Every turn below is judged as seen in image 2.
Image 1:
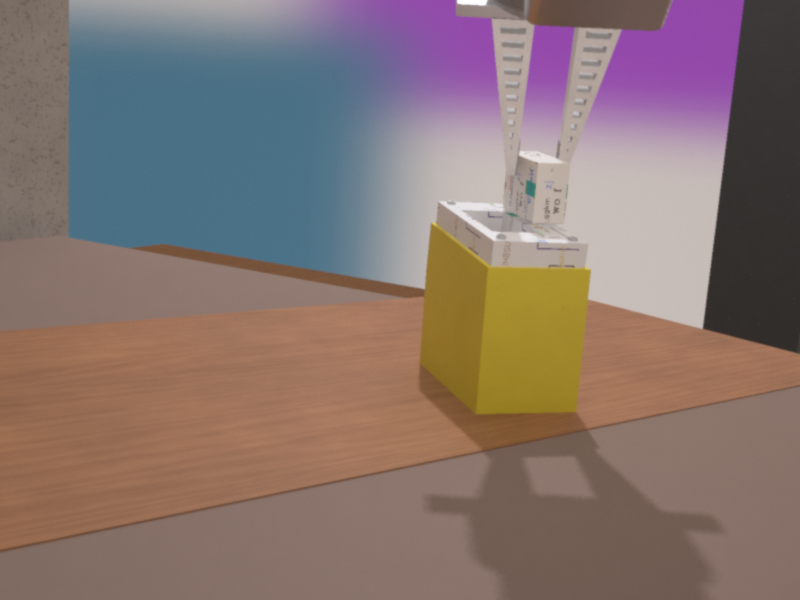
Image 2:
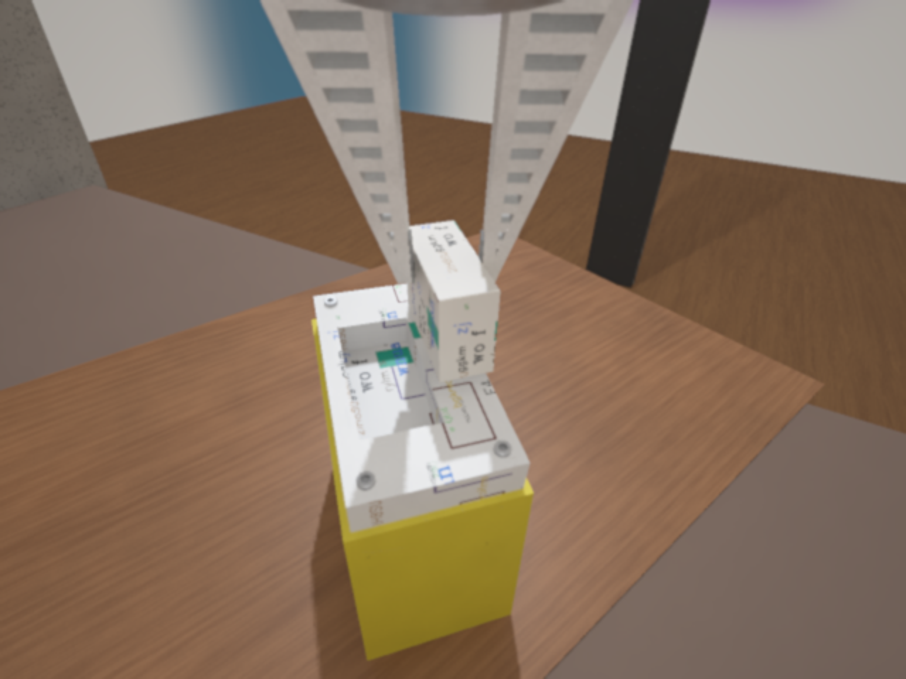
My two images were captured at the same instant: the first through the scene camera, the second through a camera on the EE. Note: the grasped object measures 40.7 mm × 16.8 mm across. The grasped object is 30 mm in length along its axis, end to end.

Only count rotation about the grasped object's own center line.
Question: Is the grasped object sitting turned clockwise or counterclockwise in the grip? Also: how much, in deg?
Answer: Counterclockwise, 16.5 deg
